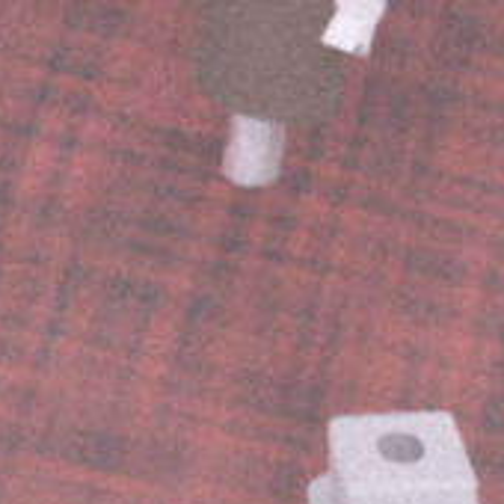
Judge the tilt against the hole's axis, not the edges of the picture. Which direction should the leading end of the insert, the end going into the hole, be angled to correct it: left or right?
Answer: right

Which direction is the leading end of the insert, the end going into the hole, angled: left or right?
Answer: left

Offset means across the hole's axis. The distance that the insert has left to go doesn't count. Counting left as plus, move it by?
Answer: -9.5 mm

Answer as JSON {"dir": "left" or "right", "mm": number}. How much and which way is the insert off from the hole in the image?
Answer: {"dir": "left", "mm": 9.5}

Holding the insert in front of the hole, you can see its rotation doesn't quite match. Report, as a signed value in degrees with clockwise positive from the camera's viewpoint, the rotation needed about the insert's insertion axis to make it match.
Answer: -30 degrees

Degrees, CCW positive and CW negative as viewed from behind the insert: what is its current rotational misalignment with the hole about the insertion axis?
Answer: -30°

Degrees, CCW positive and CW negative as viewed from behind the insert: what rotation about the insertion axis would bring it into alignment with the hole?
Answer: 30°
